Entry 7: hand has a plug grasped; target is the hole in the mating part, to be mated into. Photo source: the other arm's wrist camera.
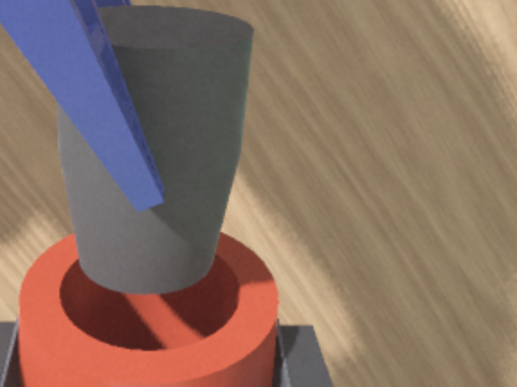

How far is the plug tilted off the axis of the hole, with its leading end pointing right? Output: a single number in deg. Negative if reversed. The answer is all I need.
0
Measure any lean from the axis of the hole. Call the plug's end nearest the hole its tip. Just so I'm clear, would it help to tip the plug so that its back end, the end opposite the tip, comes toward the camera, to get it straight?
Yes
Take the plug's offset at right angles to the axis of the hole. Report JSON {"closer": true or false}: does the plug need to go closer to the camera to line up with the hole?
{"closer": true}
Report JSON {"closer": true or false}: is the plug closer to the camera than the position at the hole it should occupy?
{"closer": false}
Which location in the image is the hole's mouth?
(150, 286)
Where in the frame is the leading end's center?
(146, 255)
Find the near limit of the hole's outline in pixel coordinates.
(148, 350)
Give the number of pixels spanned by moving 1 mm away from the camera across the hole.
3.5
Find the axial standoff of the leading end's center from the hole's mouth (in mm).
4.9 mm
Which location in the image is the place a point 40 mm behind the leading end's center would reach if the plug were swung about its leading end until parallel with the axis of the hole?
(154, 43)
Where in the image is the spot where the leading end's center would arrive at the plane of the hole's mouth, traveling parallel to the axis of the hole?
(145, 279)
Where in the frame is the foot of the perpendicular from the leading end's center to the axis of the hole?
(151, 262)
